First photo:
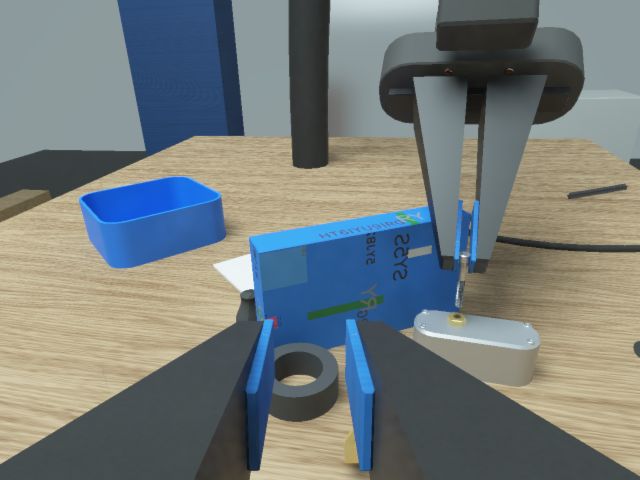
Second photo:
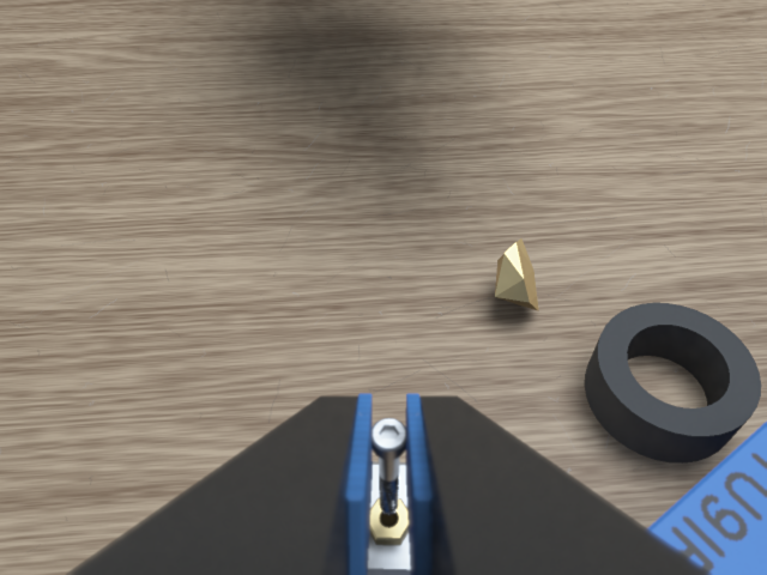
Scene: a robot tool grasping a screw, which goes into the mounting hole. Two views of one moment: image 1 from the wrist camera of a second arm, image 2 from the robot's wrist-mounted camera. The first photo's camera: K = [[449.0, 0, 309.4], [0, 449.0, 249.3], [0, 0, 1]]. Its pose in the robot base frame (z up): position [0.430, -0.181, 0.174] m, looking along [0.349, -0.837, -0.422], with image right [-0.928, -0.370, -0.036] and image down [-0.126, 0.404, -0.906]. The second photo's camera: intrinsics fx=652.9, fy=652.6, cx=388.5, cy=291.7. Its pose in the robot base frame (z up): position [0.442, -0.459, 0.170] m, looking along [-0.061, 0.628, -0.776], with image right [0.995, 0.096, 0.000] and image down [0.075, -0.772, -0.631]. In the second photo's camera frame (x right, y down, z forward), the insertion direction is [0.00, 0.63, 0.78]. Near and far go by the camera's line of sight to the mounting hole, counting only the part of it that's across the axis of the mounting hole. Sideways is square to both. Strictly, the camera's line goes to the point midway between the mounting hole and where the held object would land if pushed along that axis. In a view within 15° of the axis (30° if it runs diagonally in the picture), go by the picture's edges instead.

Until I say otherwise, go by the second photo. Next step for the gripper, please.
It's lined up and straight, so push it straight in.
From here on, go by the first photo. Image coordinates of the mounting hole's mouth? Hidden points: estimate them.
(457, 316)
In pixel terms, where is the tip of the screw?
(458, 305)
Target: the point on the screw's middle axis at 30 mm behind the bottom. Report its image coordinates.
(464, 257)
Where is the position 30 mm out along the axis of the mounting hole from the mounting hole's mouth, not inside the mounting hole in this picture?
(462, 269)
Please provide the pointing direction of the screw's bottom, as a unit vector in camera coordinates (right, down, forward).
[0.04, 0.91, 0.42]
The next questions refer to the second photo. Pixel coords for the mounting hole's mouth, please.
(389, 517)
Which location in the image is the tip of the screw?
(389, 505)
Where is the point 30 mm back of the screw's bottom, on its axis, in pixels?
(389, 439)
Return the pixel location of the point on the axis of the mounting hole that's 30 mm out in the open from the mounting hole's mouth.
(389, 457)
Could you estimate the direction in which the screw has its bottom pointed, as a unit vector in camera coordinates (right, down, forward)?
[0.00, 0.63, 0.78]
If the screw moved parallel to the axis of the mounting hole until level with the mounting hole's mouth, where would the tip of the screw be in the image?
(389, 517)
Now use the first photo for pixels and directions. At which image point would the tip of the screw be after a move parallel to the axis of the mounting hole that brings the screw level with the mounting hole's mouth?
(457, 316)
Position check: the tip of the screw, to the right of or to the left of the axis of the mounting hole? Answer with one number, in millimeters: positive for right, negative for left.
0
